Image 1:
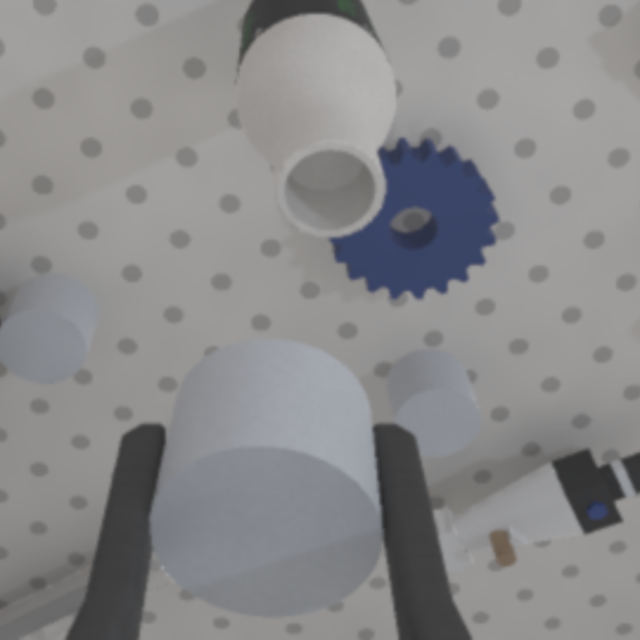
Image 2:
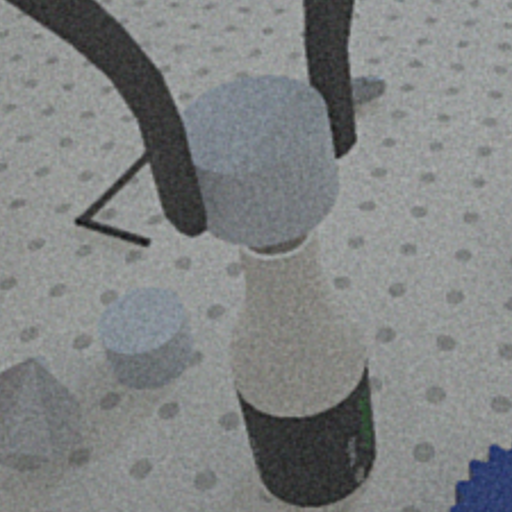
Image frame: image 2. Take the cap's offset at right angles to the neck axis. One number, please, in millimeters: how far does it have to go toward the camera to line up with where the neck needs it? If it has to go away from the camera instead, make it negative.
-16.0 mm
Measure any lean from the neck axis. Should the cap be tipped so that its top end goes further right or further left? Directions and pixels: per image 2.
right
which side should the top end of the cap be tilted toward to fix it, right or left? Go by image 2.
right
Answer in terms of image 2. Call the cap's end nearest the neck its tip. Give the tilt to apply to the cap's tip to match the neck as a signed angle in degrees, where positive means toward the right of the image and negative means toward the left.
-2°
